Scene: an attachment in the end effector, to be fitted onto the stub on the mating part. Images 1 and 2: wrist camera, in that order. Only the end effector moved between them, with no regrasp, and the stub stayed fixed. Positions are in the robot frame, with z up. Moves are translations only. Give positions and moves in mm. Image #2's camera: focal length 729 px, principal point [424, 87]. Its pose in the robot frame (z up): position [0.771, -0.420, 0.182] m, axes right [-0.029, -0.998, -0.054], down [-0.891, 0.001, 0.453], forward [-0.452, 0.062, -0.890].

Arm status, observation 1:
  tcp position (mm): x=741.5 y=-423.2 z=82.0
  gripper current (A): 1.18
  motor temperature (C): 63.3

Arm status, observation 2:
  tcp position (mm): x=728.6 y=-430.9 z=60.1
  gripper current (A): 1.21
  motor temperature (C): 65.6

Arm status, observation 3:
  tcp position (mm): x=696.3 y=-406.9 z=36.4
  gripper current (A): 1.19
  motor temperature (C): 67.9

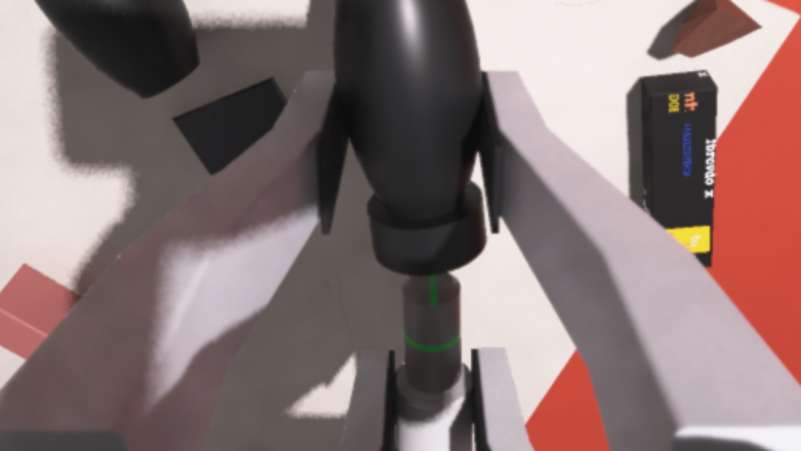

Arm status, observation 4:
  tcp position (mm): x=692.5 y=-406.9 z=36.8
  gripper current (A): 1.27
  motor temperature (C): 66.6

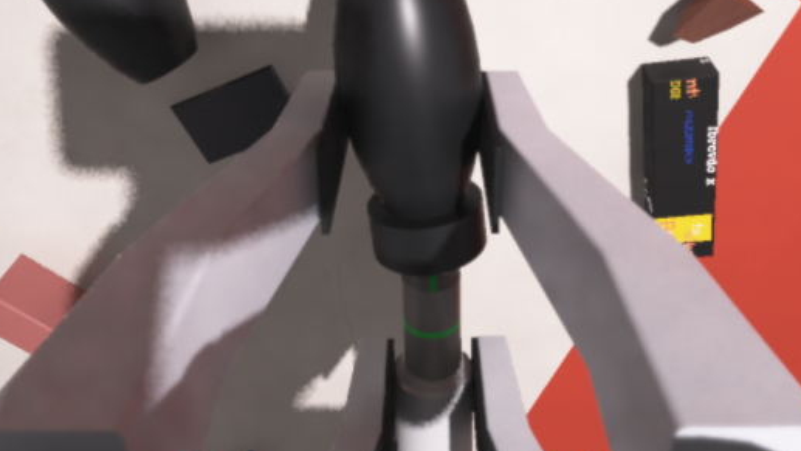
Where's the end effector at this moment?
x=692.5 y=-406.9 z=36.8
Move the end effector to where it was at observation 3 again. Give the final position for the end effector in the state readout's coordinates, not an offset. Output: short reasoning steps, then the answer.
Now at x=692.5 y=-406.9 z=36.8
Move by x=3.8 y=0.0 z=-0.4
x: 692.5 + 3.8 = 696.3
y: -406.9 + 0.0 = -406.9
z: 36.8 - 0.4 = 36.4
Final answer: x=696.3 y=-406.9 z=36.4
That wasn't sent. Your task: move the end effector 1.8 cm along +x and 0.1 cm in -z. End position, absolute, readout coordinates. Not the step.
x=710.5 y=-406.9 z=35.8
